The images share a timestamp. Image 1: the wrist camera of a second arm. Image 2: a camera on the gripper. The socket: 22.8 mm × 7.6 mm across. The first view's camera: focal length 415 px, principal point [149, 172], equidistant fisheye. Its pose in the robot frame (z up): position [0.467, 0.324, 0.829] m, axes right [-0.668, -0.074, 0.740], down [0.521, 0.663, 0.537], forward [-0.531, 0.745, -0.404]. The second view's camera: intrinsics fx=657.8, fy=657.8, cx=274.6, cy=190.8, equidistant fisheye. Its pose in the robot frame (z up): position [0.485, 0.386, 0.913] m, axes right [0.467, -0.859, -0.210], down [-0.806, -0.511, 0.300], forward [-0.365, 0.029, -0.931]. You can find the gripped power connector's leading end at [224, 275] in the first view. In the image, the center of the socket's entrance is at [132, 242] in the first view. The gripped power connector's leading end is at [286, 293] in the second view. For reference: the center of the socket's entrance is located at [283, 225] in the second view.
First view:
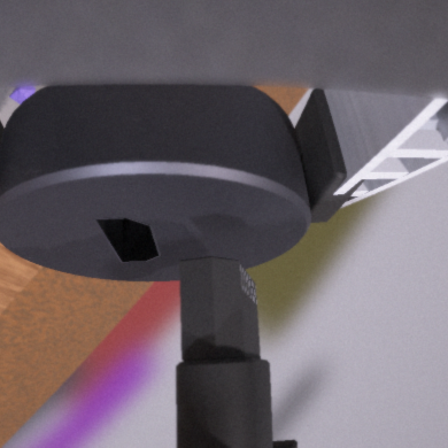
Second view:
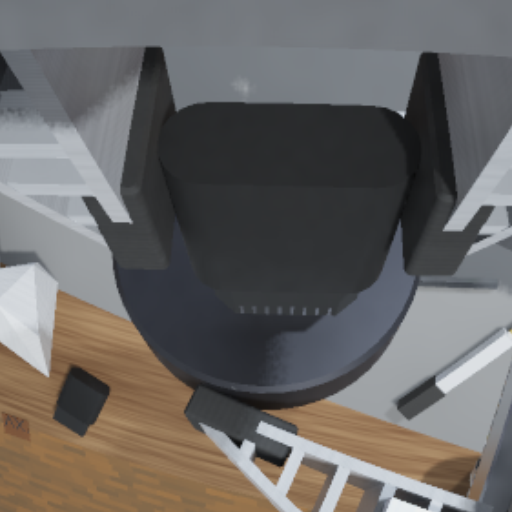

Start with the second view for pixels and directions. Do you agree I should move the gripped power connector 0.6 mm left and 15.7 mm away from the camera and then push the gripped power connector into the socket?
Not yet. Roll the gripped power connector 16 deg clockwise, as seen from its rear end. Then make that move, and slide it straight in.
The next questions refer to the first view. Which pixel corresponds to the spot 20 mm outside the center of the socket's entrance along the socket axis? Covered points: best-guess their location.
[131, 360]
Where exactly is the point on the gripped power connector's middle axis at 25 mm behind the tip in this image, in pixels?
[231, 439]
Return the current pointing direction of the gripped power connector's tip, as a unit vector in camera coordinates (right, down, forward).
[0.00, -0.88, 0.47]
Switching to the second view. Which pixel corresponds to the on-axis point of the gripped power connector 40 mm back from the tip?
[289, 159]
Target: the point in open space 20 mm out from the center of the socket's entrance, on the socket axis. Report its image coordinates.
[284, 167]
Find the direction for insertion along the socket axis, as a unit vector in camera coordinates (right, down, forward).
[0.01, 0.49, 0.87]
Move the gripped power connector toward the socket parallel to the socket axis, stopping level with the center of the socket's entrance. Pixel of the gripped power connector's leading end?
[285, 309]
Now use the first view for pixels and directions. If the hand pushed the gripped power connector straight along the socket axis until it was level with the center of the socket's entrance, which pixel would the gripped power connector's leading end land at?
[221, 228]
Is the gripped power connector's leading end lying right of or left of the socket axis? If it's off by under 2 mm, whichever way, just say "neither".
right
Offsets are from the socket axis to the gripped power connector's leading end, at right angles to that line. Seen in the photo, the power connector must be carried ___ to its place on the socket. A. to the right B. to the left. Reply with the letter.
B
